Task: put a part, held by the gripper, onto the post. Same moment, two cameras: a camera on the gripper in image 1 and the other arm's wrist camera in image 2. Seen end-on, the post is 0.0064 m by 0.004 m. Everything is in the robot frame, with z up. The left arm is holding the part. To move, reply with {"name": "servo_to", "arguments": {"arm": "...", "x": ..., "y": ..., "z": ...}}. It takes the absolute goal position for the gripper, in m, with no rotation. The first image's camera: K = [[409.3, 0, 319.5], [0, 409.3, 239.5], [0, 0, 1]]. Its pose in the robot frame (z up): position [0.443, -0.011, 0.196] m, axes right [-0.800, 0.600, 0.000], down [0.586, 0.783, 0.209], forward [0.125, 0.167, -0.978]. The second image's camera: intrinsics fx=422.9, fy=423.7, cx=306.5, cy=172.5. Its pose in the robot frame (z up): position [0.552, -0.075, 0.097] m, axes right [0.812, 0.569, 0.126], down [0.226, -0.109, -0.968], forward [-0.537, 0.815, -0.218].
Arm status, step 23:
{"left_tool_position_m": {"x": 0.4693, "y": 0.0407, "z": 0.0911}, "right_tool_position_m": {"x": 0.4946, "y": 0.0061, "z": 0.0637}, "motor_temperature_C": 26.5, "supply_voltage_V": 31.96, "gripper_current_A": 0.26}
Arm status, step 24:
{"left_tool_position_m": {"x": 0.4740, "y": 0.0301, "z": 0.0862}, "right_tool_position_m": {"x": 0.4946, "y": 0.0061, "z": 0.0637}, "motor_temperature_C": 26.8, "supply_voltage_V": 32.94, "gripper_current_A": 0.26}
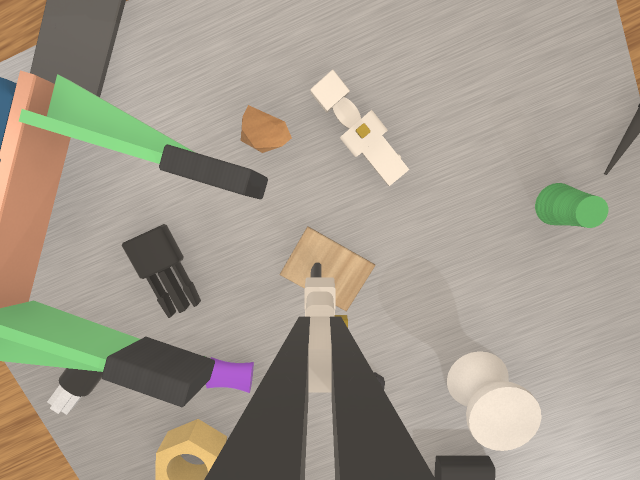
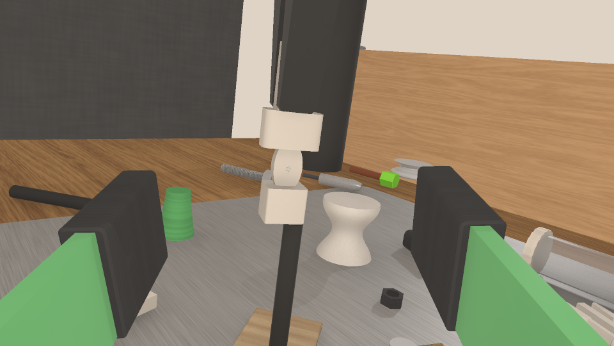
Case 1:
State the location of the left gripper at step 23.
{"x": 0.4693, "y": 0.0407, "z": 0.0911}
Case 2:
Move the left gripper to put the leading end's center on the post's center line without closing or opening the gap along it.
{"name": "servo_to", "arguments": {"arm": "left", "x": 0.4779, "y": 0.0322, "z": 0.0862}}
